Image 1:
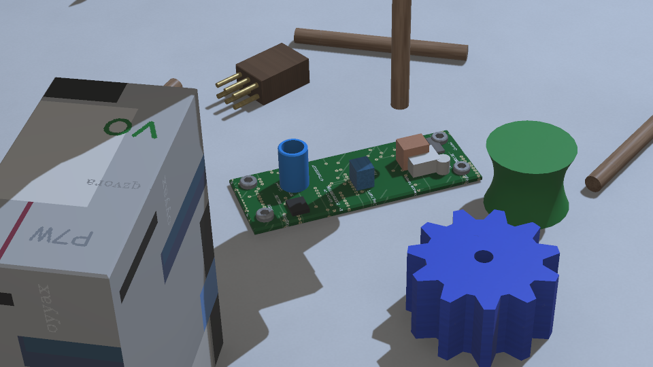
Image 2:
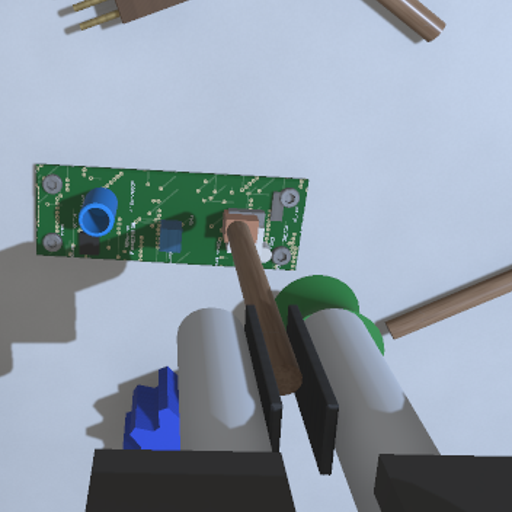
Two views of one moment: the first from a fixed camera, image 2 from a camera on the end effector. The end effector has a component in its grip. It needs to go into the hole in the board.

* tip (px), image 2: (238, 231)
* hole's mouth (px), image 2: (95, 220)
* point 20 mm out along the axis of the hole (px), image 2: (88, 247)
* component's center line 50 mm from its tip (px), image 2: (265, 320)

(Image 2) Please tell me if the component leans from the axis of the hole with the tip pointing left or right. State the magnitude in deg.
0 deg
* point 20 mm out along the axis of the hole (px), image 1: (290, 97)

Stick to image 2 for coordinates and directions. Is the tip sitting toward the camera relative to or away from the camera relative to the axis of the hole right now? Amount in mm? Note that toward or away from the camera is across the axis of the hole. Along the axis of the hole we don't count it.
away, 1 mm
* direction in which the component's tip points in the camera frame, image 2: [0.04, -0.35, 0.94]
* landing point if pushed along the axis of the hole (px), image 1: (399, 119)
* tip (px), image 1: (399, 104)

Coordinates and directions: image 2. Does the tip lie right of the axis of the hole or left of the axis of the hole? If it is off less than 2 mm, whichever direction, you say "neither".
right

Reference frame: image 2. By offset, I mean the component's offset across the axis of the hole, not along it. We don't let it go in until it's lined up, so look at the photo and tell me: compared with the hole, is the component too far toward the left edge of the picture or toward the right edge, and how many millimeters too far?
Toward the right edge, 40 mm
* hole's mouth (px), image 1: (292, 146)
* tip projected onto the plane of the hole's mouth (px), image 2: (235, 223)
